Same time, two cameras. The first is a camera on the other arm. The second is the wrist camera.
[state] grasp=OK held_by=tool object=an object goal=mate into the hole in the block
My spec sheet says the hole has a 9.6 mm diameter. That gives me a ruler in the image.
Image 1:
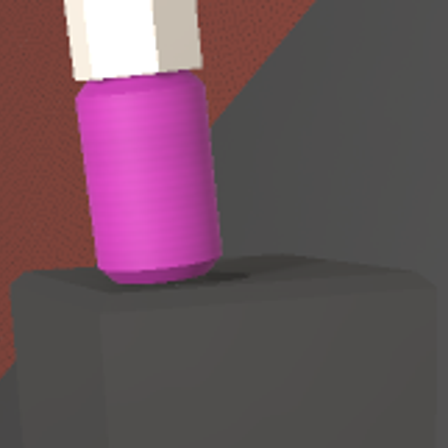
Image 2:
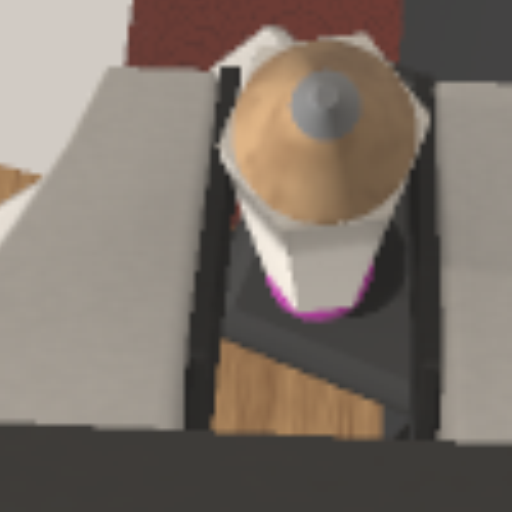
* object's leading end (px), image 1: (161, 275)
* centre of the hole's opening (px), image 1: (182, 278)
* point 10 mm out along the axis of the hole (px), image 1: (174, 124)
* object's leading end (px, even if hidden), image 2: (318, 270)
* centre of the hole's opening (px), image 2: (350, 259)
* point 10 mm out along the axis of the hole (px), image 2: (362, 253)
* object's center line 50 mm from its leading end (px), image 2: (320, 232)
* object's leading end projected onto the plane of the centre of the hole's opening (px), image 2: (318, 270)
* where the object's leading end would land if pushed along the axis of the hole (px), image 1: (162, 282)
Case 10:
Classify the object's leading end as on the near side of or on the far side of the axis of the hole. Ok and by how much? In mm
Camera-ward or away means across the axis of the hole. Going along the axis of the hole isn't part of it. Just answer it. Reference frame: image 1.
near side, 2 mm
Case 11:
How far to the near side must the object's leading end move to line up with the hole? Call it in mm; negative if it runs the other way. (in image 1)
-2
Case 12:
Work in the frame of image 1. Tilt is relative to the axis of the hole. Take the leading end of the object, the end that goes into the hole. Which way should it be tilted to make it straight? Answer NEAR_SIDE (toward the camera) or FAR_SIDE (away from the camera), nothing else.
NEAR_SIDE
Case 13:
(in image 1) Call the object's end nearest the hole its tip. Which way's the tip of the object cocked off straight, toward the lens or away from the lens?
Away
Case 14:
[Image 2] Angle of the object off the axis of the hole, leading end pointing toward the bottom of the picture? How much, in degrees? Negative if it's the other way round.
0.1
